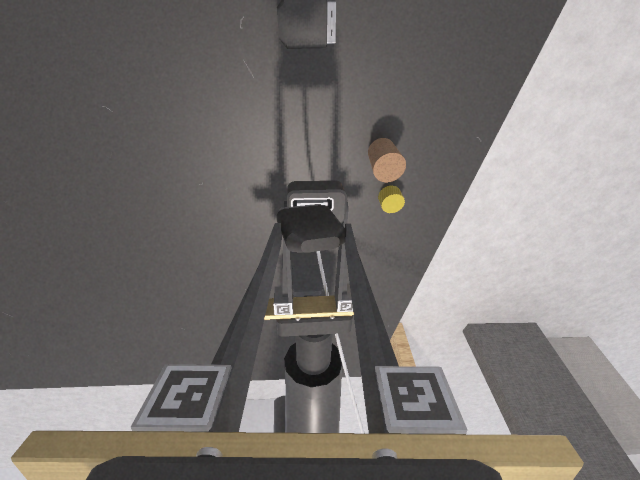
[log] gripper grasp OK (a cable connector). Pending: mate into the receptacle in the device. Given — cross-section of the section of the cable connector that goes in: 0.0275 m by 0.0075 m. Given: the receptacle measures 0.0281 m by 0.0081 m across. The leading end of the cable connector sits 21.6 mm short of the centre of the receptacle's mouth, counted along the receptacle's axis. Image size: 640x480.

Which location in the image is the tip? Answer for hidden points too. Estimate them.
(300, 210)
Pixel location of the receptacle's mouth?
(312, 204)
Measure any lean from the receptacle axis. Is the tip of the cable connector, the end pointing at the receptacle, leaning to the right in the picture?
No
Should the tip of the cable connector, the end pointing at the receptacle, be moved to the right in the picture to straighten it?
Yes
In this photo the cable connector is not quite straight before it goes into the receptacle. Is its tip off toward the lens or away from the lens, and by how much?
Toward the lens, 2°
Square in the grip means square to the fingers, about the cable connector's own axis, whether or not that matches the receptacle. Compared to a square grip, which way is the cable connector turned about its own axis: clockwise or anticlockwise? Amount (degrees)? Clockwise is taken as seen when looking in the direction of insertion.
0°
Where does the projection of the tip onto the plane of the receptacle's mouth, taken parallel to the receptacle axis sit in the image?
(300, 199)
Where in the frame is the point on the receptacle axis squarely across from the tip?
(314, 217)
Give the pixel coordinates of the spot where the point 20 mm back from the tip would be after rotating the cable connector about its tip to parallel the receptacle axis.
(301, 224)
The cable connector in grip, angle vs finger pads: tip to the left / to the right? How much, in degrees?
16° left
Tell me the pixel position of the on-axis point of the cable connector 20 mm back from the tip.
(308, 224)
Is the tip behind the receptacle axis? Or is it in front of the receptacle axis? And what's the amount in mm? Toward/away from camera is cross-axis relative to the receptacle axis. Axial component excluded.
5.4 mm in front
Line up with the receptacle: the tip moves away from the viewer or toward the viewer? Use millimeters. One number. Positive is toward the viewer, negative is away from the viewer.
-5.4
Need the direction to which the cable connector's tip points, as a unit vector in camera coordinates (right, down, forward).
[-0.28, -0.47, 0.84]
